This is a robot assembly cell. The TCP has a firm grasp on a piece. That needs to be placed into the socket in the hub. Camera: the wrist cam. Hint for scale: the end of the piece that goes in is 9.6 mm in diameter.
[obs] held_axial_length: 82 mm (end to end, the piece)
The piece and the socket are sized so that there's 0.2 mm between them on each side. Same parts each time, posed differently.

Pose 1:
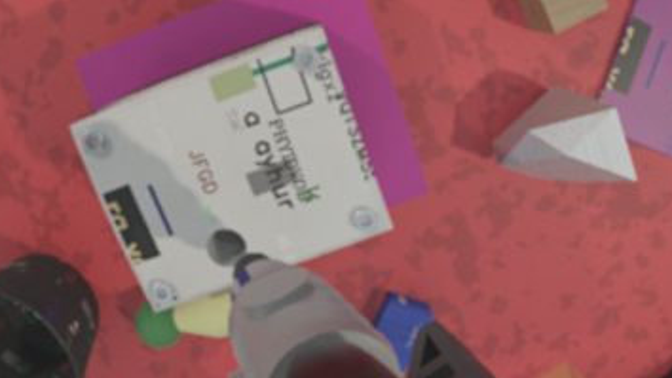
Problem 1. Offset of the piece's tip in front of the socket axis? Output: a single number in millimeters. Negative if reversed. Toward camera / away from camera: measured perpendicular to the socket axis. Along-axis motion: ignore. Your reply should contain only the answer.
+3.2
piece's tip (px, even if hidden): (254, 273)
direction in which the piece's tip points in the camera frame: [-0.42, -0.05, 0.90]
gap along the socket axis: 17.4 mm

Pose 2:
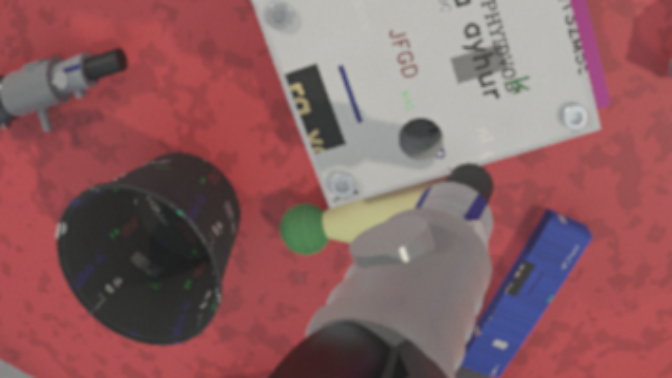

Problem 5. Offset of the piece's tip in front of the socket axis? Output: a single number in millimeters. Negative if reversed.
-6.0
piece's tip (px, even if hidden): (471, 184)
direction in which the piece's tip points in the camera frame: [0.26, -0.32, 0.91]
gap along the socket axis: 13.0 mm

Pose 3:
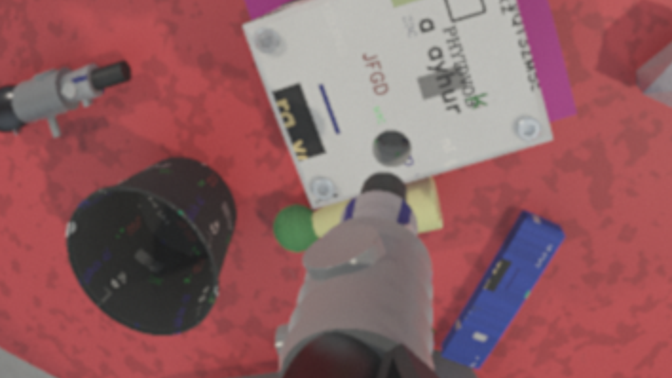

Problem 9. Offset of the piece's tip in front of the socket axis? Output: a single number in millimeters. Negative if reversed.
0.0
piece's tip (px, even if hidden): (384, 192)
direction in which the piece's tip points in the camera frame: [0.00, -0.31, 0.95]
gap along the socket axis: 27.1 mm

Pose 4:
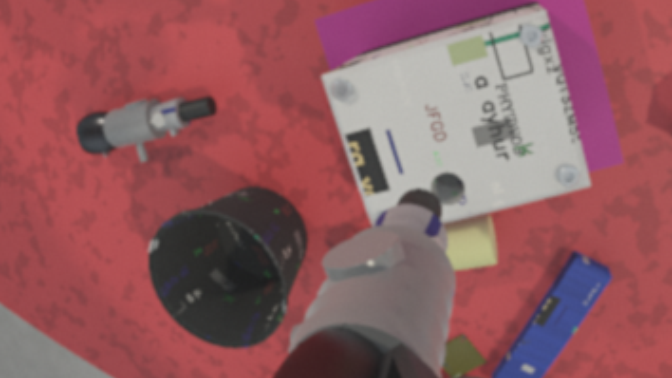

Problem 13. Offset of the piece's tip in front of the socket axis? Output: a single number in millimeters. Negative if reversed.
+10.1
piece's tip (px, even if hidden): (419, 209)
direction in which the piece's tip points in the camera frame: [0.11, -0.25, 0.96]
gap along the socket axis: 45.1 mm
